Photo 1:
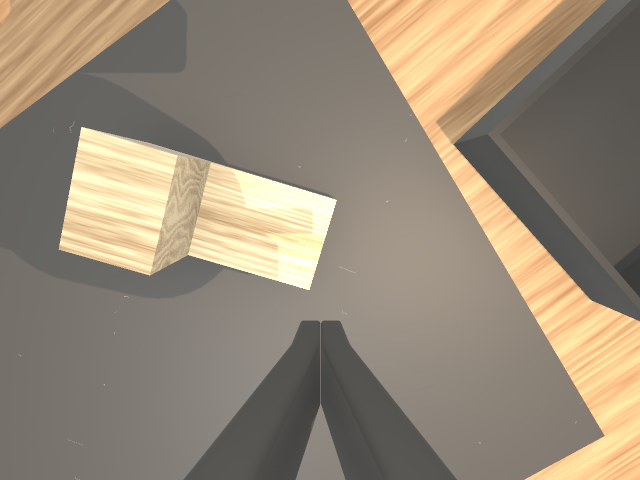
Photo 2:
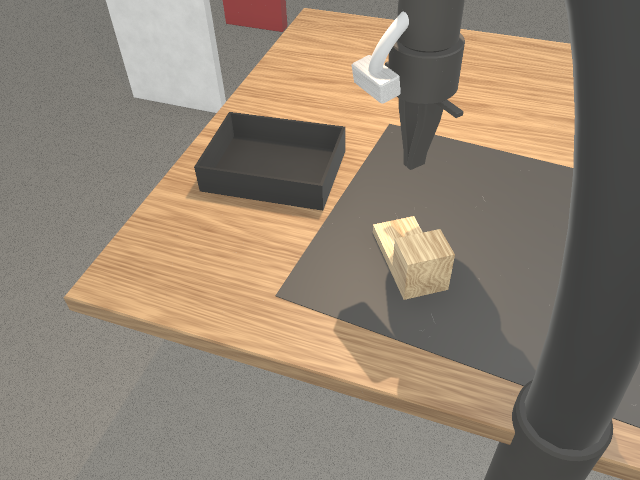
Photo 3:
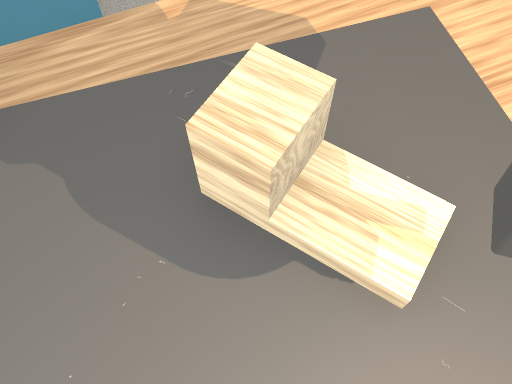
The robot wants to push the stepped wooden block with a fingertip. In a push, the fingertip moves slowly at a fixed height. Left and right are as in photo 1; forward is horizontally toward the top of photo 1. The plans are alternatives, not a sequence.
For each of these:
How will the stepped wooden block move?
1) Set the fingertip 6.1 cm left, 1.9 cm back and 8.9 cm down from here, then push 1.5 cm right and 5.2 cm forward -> It slides, and turns counterclockwise by about 30° (seen from above).
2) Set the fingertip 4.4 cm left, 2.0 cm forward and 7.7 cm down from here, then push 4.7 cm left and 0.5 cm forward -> It slides, and turns clockwise by about 30° (seen from above).
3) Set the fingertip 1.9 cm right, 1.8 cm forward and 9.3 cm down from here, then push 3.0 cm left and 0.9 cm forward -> It slides along with almost no turn.
